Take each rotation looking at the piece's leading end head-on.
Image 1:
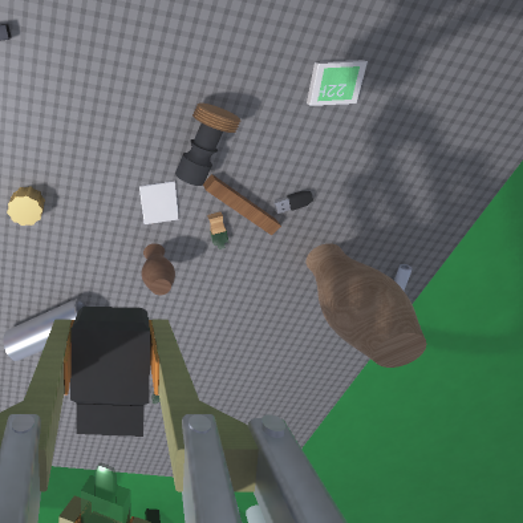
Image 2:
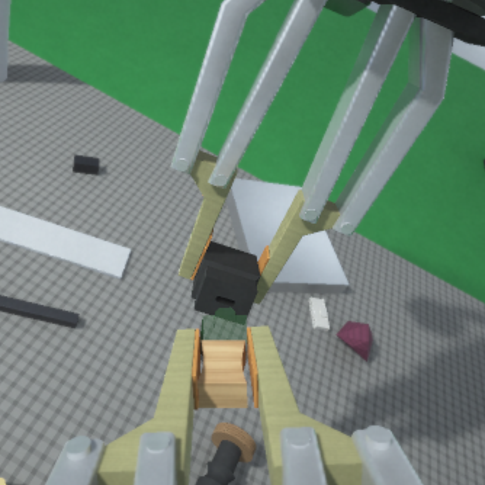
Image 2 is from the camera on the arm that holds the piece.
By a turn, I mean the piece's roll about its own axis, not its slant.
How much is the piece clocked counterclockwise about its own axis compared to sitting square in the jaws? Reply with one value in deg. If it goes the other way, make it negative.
0

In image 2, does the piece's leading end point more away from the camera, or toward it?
away
